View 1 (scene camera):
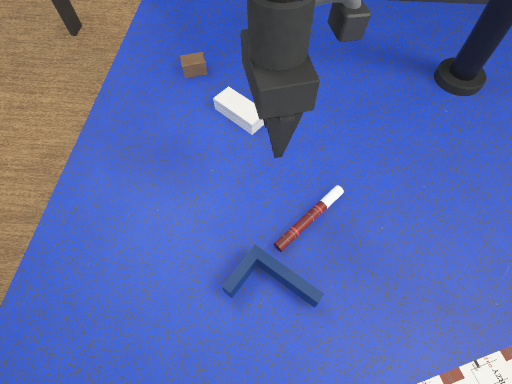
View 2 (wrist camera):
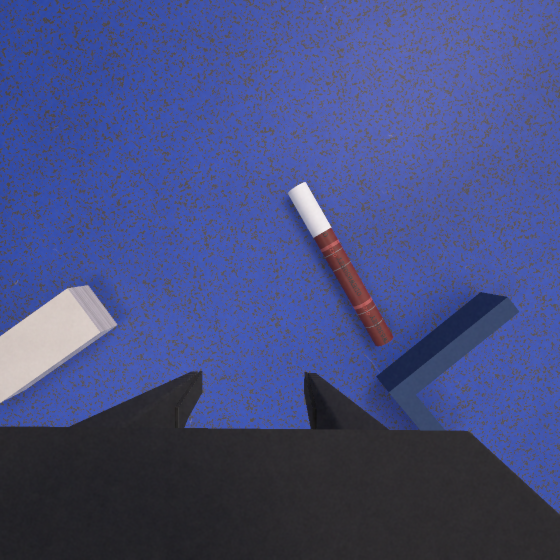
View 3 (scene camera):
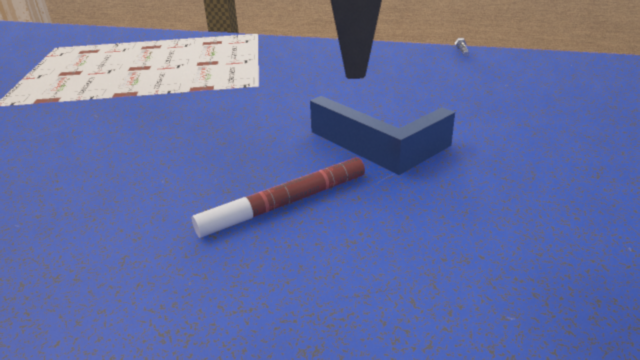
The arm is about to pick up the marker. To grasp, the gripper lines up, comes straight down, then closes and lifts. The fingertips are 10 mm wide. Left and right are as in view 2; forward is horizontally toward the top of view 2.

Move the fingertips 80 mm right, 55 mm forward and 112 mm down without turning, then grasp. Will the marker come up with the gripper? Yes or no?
No
